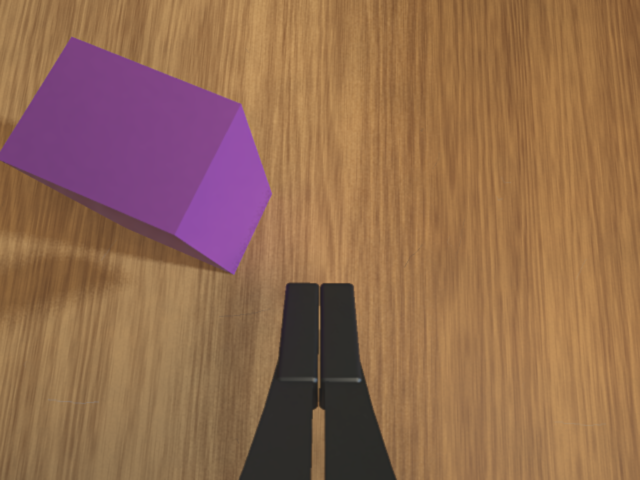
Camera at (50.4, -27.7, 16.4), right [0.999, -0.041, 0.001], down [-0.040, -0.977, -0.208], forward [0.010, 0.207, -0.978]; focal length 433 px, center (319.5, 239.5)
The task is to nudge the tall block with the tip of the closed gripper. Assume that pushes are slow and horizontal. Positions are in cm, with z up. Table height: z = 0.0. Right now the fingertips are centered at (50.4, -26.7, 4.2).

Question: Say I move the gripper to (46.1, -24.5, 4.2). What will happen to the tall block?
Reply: It slides, and turns clockwise by about 30° (seen from above).
